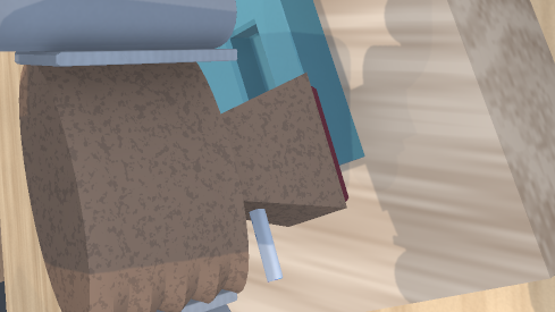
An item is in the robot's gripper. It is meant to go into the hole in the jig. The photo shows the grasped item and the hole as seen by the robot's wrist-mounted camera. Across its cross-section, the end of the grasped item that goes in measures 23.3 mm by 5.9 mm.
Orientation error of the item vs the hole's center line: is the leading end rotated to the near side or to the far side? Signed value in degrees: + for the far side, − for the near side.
-1
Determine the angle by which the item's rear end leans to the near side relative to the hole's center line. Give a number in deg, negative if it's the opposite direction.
-1
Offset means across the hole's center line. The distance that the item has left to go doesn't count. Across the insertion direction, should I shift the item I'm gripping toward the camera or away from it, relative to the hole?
I should shift it away from the camera.
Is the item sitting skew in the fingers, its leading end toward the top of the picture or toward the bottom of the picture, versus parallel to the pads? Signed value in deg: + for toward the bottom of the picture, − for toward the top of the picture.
0
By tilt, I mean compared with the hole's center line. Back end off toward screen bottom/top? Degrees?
Toward screen top, 3°
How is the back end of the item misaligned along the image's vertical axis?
Tilted up
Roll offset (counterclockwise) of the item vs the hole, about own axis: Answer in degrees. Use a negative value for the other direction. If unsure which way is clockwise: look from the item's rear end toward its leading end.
1
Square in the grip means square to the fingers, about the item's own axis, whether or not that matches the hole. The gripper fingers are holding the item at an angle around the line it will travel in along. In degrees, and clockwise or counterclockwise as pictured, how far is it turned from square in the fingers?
22 degrees, counterclockwise
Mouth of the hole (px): [256, 87]
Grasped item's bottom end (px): [322, 146]
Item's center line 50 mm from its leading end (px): [101, 183]
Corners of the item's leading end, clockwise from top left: [297, 98], [316, 89], [349, 197], [328, 204]
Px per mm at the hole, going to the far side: 3.2
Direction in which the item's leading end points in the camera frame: [0.67, 0.00, 0.74]
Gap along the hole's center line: 0.47 cm
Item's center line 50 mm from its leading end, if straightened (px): [106, 201]
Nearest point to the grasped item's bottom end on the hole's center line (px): [241, 89]
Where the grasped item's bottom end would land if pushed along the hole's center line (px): [337, 142]
